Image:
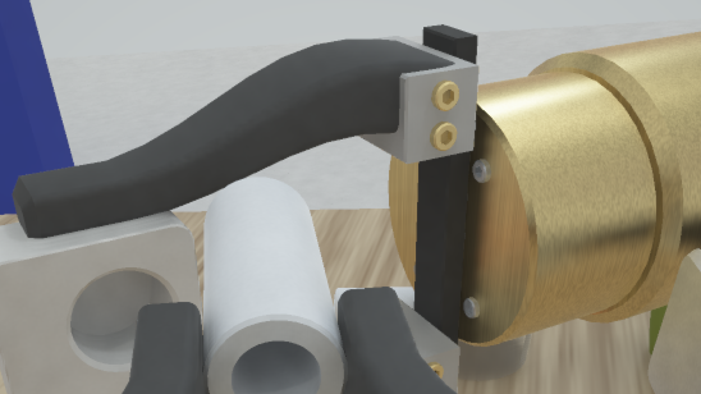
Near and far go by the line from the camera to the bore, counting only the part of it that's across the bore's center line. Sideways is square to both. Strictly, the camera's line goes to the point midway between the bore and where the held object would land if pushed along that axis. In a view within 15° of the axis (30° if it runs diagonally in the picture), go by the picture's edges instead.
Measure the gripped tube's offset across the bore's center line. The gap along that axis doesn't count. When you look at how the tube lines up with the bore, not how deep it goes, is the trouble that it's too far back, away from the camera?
No
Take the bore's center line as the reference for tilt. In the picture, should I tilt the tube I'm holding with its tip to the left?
Yes
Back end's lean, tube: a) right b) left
b
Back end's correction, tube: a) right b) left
a
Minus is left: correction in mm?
-29.0 mm
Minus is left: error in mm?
29.0 mm
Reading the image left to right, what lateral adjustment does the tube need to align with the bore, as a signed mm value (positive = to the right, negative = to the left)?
-29.0 mm
